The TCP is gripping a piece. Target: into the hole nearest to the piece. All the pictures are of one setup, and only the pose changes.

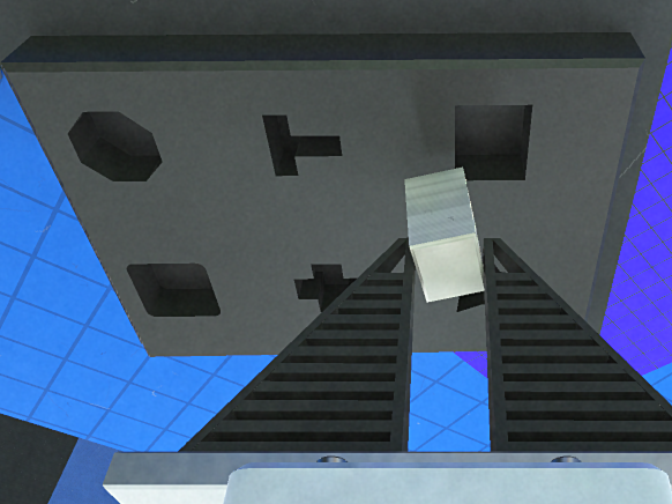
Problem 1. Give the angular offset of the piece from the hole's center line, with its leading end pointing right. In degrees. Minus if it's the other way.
-4

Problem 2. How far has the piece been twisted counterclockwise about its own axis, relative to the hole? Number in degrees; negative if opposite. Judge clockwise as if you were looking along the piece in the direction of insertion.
11

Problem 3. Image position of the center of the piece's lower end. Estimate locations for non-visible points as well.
(440, 200)

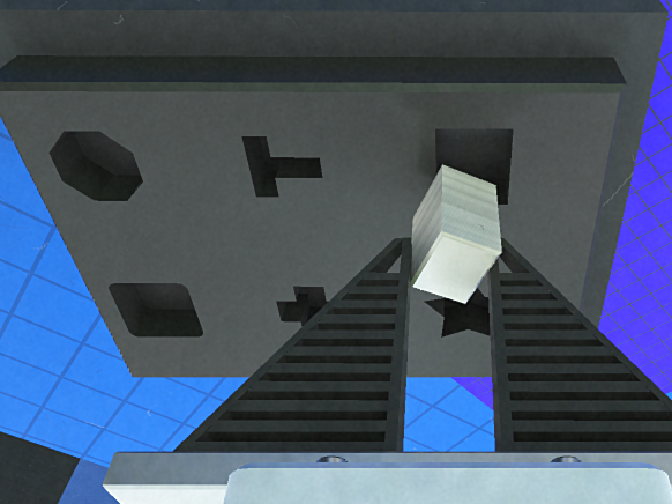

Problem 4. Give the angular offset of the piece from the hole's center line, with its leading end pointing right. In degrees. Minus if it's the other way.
0

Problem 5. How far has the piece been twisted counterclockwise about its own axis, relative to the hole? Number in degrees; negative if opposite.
-25

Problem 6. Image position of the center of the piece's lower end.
(453, 199)

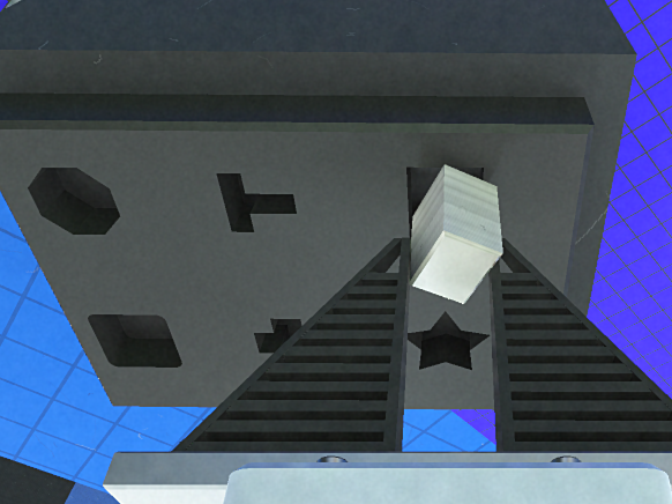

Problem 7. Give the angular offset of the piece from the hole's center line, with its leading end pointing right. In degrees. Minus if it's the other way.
-1

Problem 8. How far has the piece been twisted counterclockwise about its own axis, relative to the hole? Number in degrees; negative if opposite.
-27

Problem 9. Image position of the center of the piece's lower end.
(453, 199)

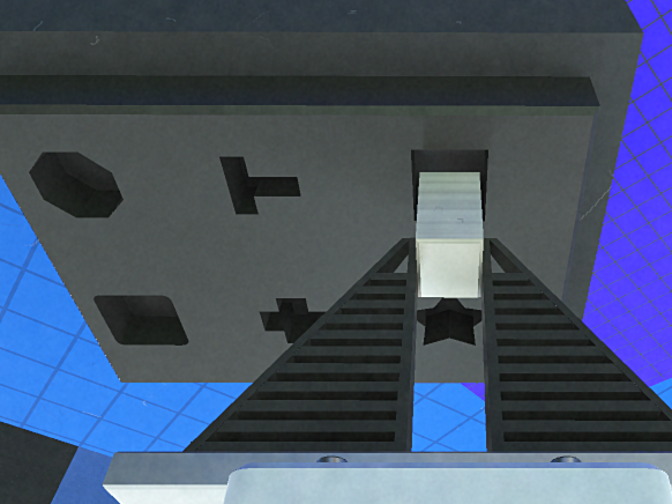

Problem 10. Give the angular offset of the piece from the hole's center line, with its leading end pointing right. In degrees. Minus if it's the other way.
0

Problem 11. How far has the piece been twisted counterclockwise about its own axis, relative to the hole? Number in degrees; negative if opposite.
0

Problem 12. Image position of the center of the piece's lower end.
(449, 199)

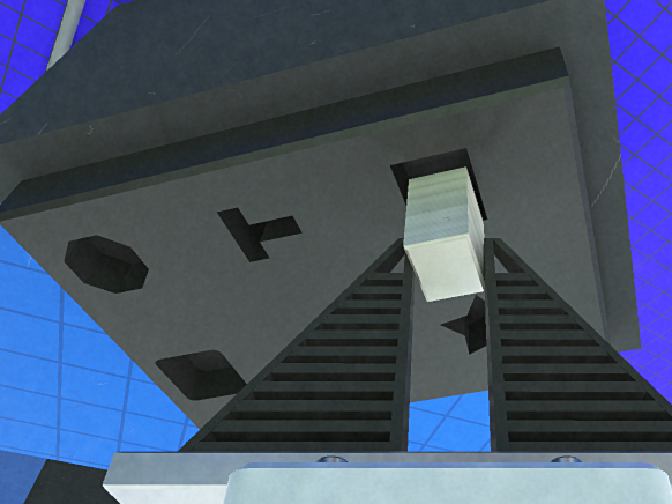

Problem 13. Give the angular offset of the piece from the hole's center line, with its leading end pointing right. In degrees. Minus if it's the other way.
0

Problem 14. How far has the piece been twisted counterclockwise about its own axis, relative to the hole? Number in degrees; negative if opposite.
0

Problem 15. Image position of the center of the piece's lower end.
(447, 199)

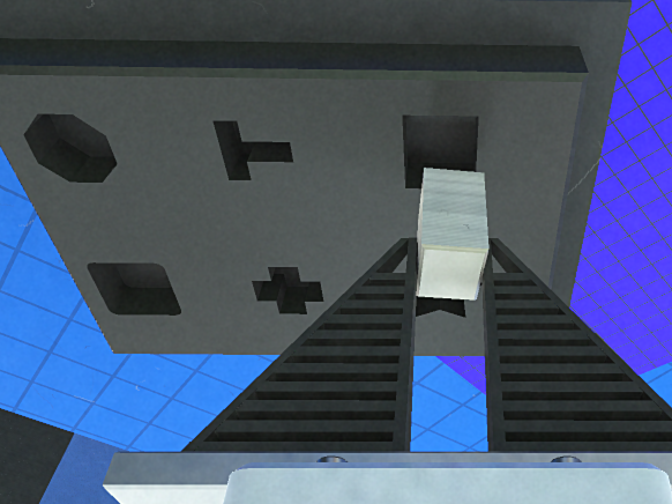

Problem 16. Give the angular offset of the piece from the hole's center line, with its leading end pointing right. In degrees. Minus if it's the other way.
0

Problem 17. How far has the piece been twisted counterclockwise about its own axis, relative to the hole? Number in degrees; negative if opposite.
-6

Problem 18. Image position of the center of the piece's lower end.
(449, 195)

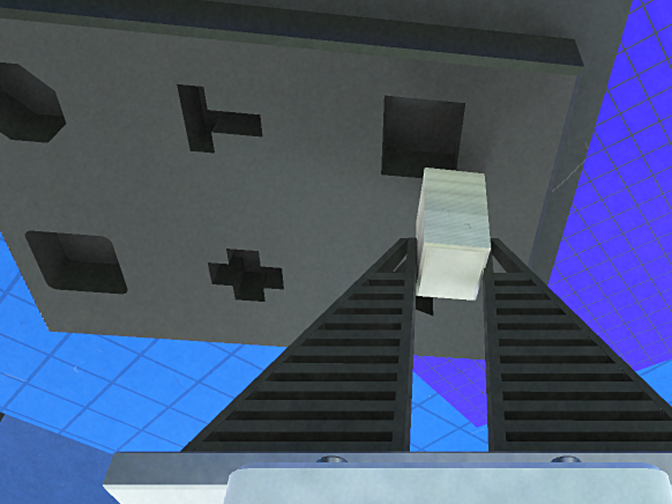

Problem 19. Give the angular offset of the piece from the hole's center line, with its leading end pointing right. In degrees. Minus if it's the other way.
-1

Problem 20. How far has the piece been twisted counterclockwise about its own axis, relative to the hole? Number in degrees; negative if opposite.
-3

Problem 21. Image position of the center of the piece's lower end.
(449, 196)

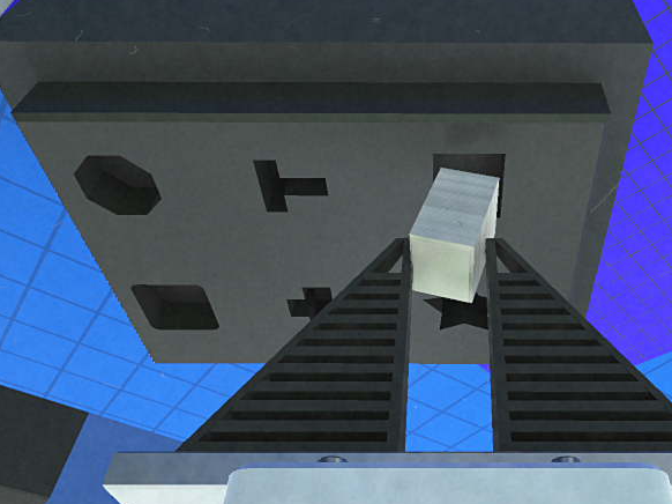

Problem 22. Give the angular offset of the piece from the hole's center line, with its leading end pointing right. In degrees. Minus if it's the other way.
16

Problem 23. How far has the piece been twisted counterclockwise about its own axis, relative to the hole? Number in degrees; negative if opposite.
0

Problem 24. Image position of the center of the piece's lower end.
(469, 199)
